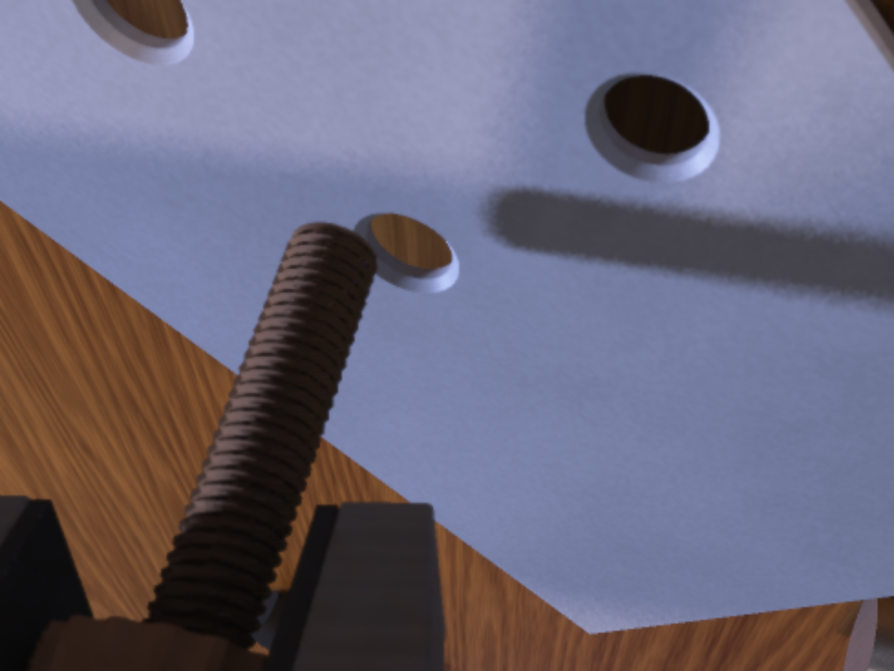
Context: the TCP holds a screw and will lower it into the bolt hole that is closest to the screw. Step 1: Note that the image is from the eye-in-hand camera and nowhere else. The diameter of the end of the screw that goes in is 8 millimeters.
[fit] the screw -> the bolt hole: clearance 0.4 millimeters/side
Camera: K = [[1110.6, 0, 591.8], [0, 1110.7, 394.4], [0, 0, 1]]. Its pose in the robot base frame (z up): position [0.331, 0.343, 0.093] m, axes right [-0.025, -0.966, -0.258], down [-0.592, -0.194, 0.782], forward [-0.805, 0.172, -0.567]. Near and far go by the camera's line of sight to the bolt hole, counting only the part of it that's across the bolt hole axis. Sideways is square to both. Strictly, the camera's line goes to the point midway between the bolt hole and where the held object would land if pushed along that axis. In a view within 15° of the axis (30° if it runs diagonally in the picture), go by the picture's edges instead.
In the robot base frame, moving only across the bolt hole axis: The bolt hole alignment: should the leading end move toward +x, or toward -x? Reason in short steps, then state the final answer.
Move to the right ≈ 5.7 mm, along [-0.47, -0.88, 0.00]
Move away from the viewer ≈ 4.2 mm, along [-0.88, 0.47, 0.00]
x: 5.7 × -0.47 + 4.2 × -0.88 = -6.4 mm
Answer: -x
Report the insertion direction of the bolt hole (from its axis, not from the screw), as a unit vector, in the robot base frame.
[0.00, 0.00, -1.00]
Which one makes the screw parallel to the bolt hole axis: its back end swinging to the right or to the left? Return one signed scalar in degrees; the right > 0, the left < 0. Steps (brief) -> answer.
Leading end at (335, 250)
30 mm back along its center line: (224, 562)
If it were straight, that would be at (173, 543)
The difference has a component of 53.3 px to the right
At about 14.17 px/mm, that's 53.3 / 14.17 = 3.8 mm
Its back end leans asin(3.8 / 30) = 7° that way, so its leading end points to the left
Answer: -7
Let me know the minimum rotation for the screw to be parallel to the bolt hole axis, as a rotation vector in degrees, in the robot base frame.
[-6, 3, 0]
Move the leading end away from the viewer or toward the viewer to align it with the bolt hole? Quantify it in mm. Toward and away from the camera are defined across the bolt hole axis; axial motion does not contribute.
away, 4.2 mm
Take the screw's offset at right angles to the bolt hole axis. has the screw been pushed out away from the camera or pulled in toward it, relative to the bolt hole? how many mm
pulled in toward the camera, 4.2 mm
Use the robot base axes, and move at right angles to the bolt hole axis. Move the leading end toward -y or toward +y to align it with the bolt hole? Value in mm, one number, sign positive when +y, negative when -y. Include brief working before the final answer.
Move to the right ≈ 5.7 mm, along [-0.47, -0.88, 0.00]
Move away from the viewer ≈ 4.2 mm, along [-0.88, 0.47, 0.00]
y: 5.7 × -0.88 + 4.2 × 0.47 = -3.0 mm
Answer: -3.0
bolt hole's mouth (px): (405, 254)
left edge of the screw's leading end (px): (292, 233)
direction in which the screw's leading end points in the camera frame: [0.15, -0.83, 0.54]
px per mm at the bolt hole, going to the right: 10.7
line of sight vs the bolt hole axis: 52°
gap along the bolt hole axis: 6.5 mm
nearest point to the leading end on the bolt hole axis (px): (380, 304)
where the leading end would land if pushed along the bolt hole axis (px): (362, 200)
